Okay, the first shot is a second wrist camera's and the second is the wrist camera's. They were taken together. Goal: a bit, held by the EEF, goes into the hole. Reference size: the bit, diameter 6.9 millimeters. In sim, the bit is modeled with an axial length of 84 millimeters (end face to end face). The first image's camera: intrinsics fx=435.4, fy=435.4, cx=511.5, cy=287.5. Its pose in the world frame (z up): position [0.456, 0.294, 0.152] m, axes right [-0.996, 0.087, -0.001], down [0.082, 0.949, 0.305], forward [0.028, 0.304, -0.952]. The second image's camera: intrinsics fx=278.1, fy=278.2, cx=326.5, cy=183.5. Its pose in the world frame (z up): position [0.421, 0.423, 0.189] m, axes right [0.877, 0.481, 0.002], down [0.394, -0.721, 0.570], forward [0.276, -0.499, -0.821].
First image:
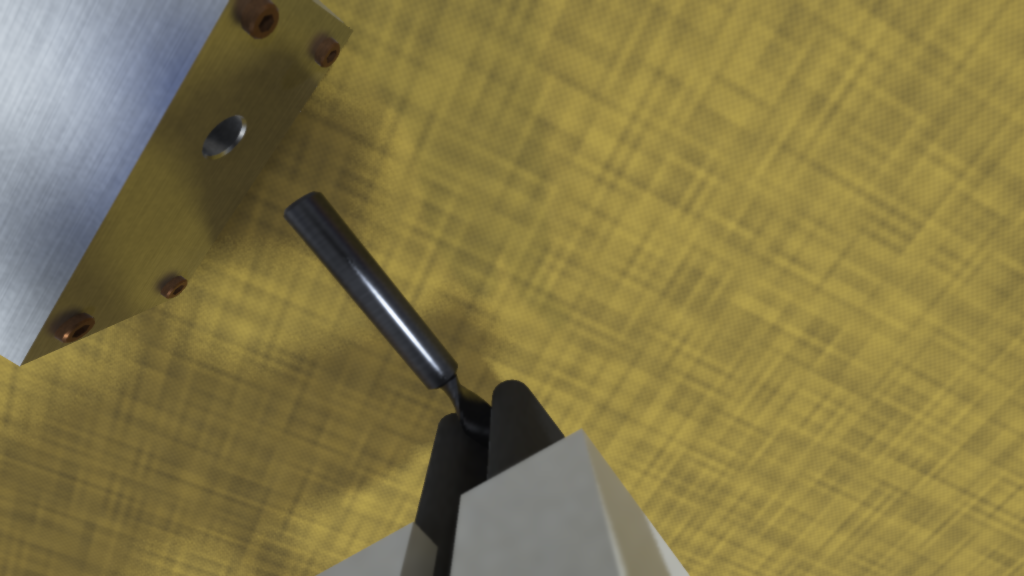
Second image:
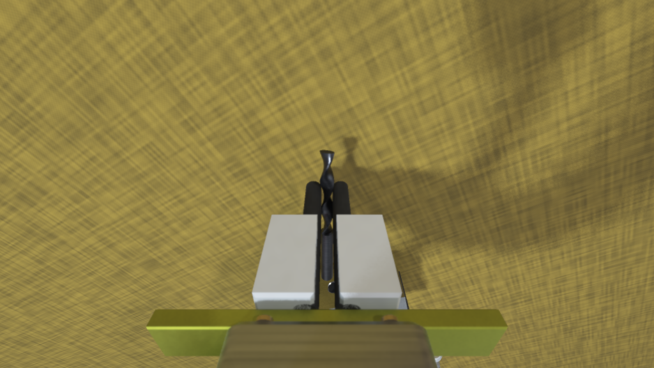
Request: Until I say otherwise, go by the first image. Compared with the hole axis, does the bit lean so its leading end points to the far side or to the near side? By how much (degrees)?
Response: Near side, 7 deg
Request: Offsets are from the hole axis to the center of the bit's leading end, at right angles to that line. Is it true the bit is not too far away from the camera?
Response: Yes
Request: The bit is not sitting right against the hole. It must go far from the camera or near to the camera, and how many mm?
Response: Far from the camera, by 2.7 mm.
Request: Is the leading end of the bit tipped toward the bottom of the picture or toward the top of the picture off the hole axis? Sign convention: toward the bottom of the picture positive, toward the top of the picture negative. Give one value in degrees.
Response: -14
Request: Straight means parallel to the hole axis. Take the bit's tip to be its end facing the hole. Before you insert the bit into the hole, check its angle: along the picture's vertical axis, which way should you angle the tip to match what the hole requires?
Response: Down
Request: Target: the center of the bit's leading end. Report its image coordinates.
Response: [299, 201]
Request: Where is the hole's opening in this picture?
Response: [225, 138]
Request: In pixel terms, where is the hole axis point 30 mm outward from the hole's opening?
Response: [382, 260]
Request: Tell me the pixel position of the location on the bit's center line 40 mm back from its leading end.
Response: [451, 386]
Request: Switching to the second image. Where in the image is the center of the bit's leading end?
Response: [326, 276]
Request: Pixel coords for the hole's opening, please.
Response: [333, 287]
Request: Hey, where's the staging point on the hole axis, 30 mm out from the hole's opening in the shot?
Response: [320, 256]
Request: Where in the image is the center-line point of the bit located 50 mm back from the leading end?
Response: [326, 212]
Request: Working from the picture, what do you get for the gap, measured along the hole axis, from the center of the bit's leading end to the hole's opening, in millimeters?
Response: 14.9 mm
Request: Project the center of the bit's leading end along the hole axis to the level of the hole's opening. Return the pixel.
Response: [333, 290]
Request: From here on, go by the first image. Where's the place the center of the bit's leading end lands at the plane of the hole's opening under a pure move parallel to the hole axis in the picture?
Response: [214, 135]
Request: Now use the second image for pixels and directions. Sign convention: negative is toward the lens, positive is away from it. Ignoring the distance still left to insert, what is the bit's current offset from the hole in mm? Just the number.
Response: -2.4
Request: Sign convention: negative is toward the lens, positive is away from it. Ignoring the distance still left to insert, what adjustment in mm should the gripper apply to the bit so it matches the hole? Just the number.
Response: 2.4
